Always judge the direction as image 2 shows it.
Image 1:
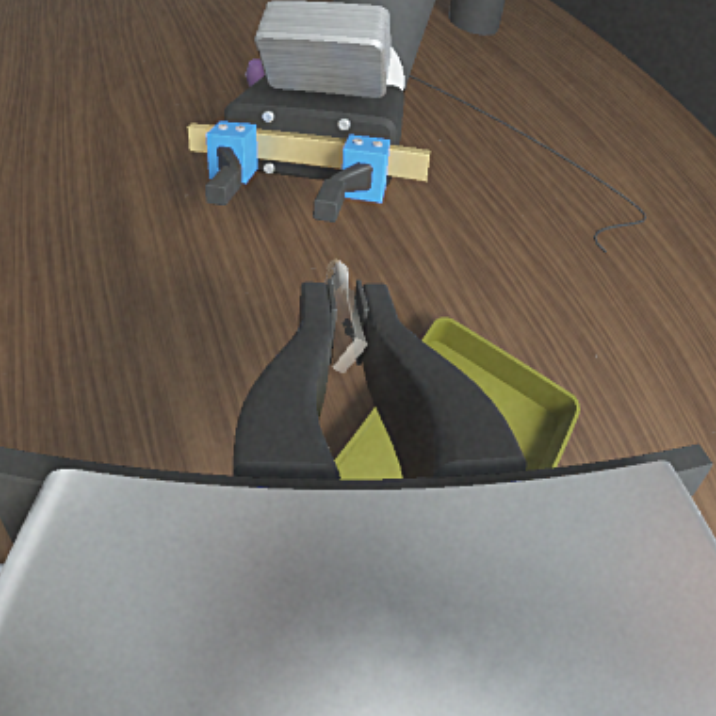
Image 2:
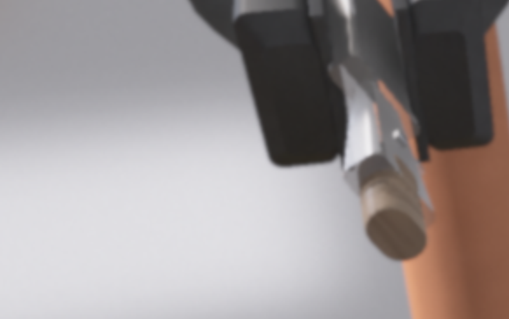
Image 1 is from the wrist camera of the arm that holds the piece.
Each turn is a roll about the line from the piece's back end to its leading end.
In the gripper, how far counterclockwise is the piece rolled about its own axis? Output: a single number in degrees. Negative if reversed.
29

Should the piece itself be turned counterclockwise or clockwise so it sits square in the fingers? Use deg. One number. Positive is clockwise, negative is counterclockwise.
29
